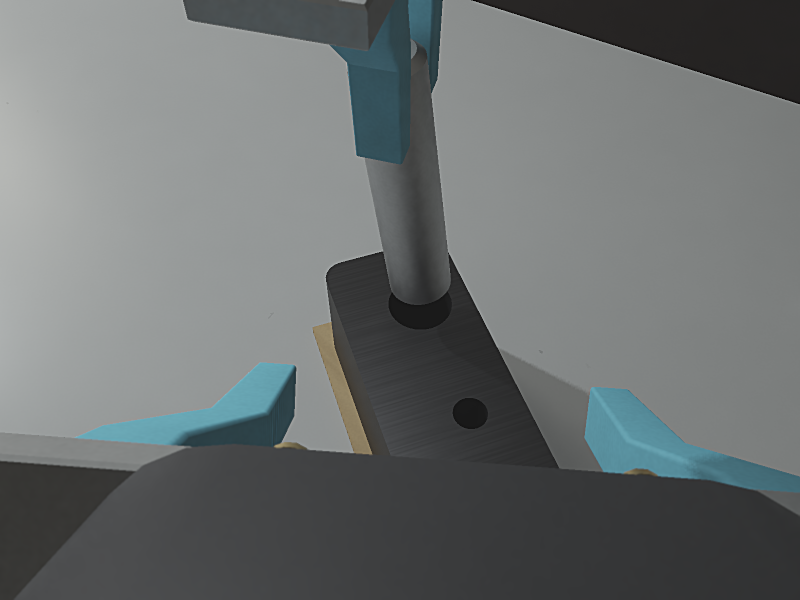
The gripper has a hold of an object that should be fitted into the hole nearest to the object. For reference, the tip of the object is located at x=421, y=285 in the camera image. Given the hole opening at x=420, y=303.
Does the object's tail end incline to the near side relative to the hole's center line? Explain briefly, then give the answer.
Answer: Tip at x=421, y=285
30 mm back along its center line: x=408, y=206
If it were straight, that would be at x=423, y=209
The difference has a component of 3.7 px to the far side
At about 2.94 px/mm, that's 3.7 / 2.94 = 1.3 mm
Its tail end leans asin(1.3 / 30) = 2° that way, so its tip points to the near side
Answer: no
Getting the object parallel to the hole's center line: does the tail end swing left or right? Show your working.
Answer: Tip at x=421, y=285
30 mm back along its center line: x=408, y=206
If it were straight, that would be at x=423, y=209
The difference has a component of 15.2 px left
At about 4.08 px/mm, that's 15.2 / 4.08 = 3.7 mm
Its tail end leans asin(3.7 / 30) = 7° that way, so its tip points right
Answer: right
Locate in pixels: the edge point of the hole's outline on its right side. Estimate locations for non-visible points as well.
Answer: x=451, y=304
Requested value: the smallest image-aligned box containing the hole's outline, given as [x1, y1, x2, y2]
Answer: [388, 278, 451, 329]
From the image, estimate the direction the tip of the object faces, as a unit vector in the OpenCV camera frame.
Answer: [0.12, 0.64, 0.76]
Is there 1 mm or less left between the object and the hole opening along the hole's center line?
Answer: no
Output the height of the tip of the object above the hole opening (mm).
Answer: 9.3
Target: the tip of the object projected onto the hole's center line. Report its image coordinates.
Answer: x=420, y=283
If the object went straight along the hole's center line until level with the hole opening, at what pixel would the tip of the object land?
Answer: x=420, y=306
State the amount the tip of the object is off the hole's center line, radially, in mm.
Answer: 0.8
